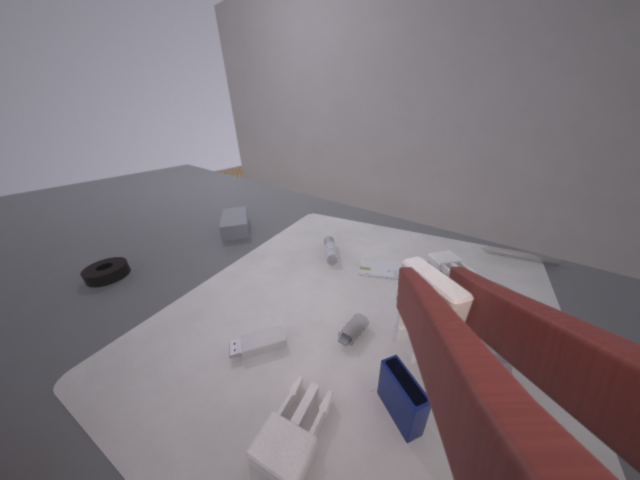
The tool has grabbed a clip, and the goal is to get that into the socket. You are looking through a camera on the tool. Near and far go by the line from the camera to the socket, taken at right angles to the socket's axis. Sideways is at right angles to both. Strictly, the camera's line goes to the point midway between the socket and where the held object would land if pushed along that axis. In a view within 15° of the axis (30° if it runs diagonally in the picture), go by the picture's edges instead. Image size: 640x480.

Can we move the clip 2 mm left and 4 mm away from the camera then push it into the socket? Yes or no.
Yes. It's already straight, so go ahead.

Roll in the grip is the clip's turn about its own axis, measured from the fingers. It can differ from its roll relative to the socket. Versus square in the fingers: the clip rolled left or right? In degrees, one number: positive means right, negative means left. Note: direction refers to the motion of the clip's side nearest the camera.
19

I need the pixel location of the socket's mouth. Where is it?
(405, 379)

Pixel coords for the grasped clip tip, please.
(413, 357)

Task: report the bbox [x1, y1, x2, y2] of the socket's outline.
[384, 356, 429, 407]

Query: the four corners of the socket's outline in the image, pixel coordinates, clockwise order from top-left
(384, 361), (396, 356), (429, 400), (415, 407)

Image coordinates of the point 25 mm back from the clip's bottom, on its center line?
(422, 320)

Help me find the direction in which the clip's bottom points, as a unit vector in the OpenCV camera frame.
[0.00, 0.89, 0.46]

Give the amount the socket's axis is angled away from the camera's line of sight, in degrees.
36°

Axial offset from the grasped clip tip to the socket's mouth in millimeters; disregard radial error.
24 mm

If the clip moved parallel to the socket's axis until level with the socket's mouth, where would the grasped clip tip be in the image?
(406, 387)

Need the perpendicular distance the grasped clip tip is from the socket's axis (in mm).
4 mm

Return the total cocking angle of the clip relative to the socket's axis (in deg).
2°
